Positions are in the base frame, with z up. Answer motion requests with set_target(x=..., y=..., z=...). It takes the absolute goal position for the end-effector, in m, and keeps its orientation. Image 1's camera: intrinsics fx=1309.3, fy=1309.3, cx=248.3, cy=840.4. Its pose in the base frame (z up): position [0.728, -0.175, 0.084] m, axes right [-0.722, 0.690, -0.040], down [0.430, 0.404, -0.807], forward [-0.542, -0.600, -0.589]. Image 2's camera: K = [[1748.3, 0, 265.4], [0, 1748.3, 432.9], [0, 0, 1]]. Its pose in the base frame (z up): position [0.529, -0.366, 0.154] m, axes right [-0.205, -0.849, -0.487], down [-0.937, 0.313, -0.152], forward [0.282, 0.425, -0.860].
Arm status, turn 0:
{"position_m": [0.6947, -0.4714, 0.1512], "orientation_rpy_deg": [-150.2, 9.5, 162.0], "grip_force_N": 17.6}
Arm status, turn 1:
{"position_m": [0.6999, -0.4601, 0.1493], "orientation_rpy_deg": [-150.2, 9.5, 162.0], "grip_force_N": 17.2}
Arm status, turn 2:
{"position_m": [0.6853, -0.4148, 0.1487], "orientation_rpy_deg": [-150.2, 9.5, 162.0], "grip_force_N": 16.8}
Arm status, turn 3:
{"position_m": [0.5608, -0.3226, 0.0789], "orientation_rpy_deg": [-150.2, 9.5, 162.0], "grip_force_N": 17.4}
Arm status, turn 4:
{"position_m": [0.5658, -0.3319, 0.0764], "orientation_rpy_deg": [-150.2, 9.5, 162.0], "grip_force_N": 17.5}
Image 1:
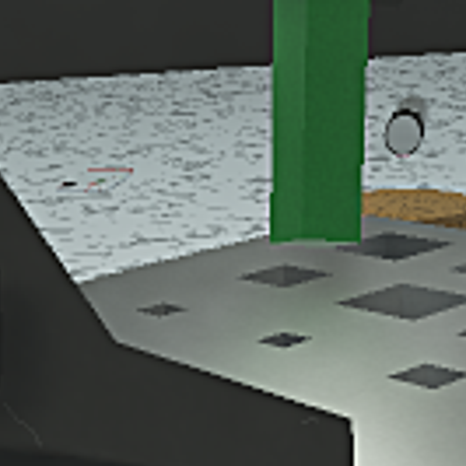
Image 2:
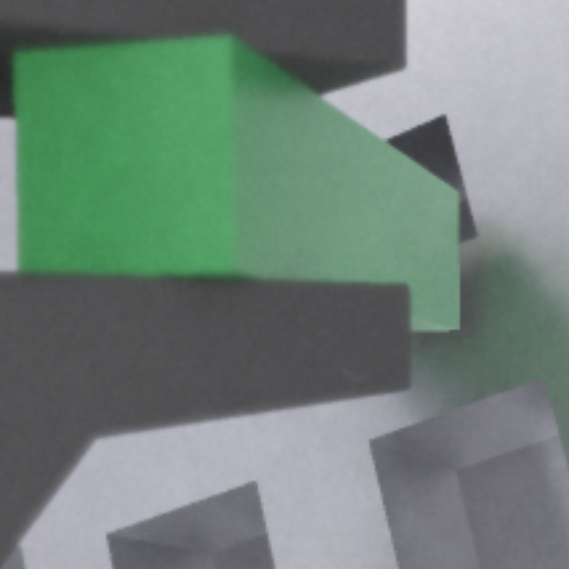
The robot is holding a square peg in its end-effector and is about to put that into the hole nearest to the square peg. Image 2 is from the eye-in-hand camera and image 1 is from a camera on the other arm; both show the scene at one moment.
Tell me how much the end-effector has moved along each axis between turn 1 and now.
[-0.1341, 0.1282, -0.0729]
